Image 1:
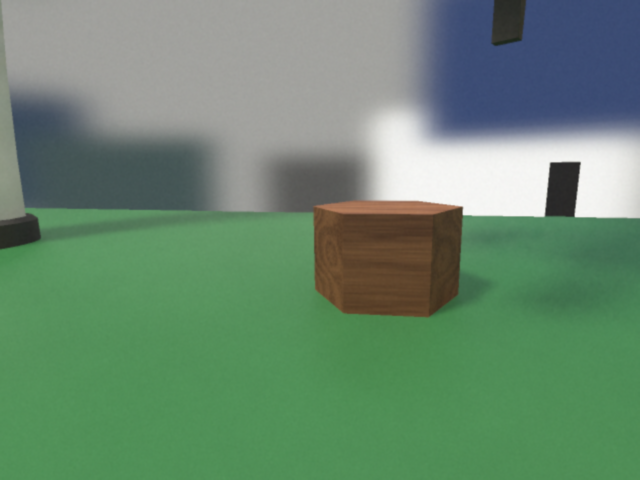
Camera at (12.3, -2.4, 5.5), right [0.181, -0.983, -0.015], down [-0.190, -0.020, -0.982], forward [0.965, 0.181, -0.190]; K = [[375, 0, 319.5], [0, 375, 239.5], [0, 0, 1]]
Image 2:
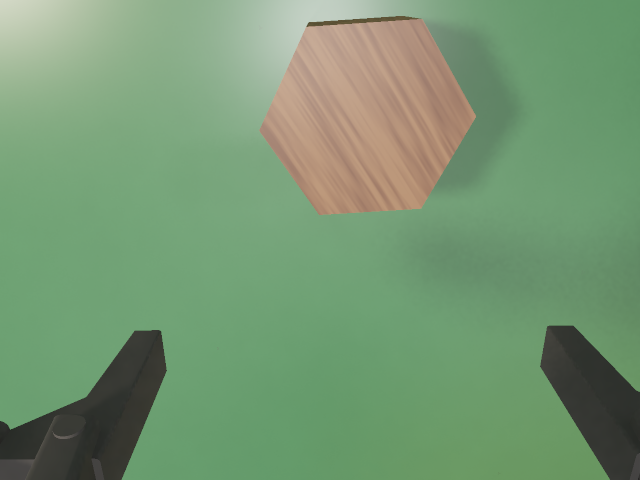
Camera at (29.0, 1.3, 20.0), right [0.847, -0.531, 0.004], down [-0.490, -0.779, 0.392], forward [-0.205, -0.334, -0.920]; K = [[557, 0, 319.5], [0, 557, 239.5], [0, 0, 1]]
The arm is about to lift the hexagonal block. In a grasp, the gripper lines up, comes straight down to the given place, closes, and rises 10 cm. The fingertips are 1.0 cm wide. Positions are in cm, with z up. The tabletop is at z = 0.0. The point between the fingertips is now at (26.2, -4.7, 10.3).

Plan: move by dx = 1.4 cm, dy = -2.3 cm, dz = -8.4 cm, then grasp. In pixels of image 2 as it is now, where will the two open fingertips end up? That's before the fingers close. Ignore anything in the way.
(295, 243) and (516, 240)

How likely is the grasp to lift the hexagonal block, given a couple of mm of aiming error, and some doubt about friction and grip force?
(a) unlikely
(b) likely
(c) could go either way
a
